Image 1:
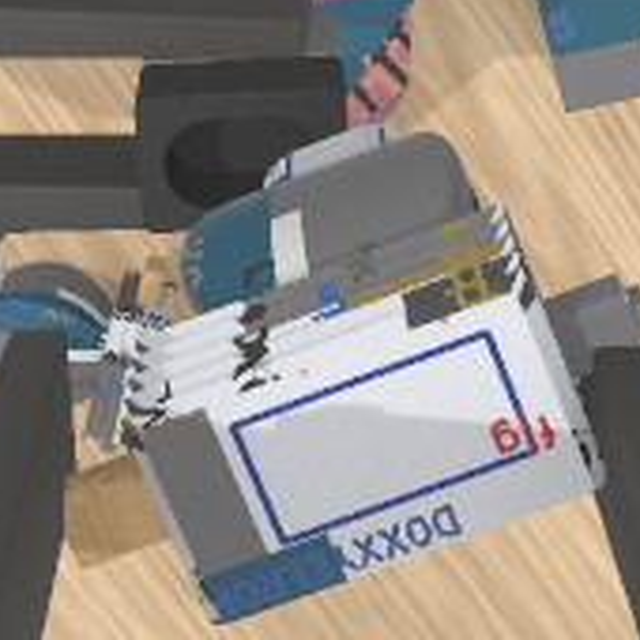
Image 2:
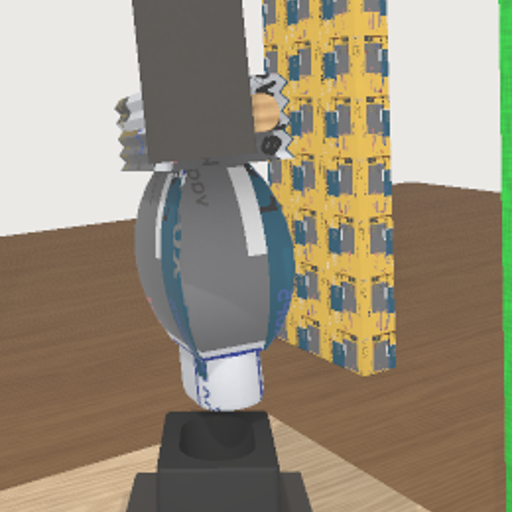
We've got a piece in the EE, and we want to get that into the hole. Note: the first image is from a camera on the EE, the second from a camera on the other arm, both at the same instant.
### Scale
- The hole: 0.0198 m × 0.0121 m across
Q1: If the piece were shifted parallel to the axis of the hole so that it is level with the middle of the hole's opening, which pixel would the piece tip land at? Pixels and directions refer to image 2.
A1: (223, 412)

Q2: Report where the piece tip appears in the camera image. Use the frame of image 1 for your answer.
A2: (340, 181)

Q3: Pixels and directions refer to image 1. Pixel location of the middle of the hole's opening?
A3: (243, 163)

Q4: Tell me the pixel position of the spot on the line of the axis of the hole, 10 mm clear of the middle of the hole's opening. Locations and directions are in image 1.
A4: (242, 206)

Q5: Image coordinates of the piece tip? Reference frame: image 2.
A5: (223, 393)

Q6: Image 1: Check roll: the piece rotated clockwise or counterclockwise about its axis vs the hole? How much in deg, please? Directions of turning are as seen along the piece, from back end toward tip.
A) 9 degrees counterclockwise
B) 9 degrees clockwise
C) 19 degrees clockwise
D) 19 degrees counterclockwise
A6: D

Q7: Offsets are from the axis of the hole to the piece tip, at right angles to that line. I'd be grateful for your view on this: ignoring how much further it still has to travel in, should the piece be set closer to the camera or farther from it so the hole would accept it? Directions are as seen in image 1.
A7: closer

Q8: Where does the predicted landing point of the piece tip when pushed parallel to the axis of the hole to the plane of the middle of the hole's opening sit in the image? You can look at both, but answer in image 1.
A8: (339, 167)

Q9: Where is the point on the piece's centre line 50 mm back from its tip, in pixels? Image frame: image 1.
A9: (363, 427)

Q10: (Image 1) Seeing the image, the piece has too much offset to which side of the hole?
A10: The right

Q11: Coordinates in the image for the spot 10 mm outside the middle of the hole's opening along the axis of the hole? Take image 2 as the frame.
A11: (216, 375)

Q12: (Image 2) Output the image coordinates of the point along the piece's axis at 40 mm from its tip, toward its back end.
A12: (200, 170)

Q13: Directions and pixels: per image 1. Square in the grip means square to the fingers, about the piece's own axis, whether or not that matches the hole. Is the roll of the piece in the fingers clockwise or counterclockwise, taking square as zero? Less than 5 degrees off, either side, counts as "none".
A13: Counterclockwise

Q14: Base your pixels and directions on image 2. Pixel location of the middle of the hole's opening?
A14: (217, 436)

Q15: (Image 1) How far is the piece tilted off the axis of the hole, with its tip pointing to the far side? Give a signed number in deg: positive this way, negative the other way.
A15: 5

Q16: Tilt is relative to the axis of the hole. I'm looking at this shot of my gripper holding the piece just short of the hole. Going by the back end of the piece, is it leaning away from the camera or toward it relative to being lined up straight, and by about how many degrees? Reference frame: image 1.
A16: Toward the camera, 5°

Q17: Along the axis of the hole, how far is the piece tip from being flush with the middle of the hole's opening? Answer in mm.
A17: 3.3 mm
